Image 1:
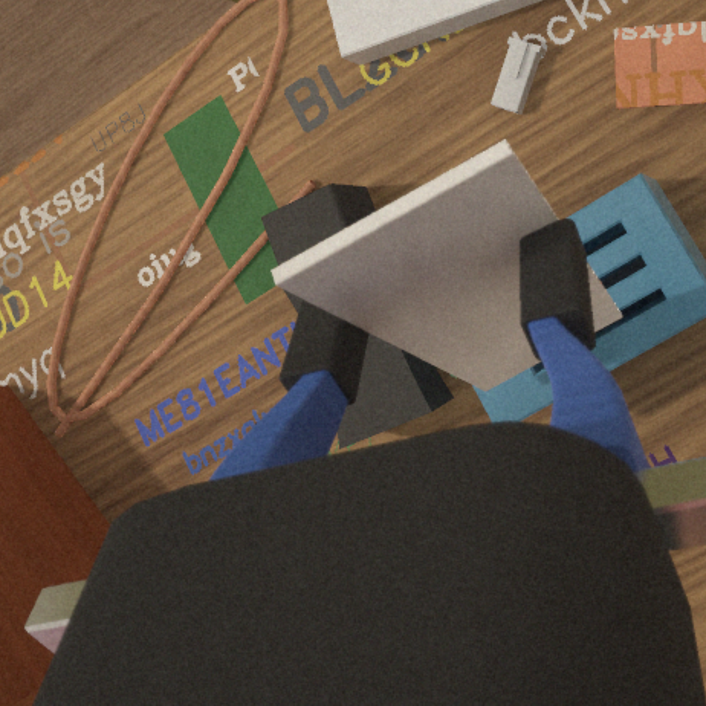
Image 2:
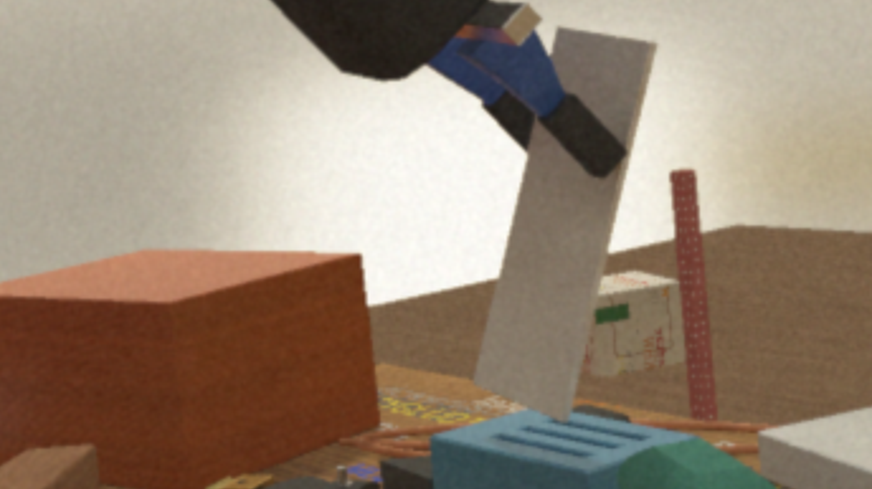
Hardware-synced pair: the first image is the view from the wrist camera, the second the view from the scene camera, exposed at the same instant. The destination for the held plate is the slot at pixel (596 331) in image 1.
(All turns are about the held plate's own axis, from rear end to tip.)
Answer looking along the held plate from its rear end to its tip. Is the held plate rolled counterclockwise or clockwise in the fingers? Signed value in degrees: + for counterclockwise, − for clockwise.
+16
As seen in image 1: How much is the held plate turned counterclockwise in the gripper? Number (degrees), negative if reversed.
+16
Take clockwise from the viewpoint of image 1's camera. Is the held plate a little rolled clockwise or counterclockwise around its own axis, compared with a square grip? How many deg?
Counterclockwise, 16°
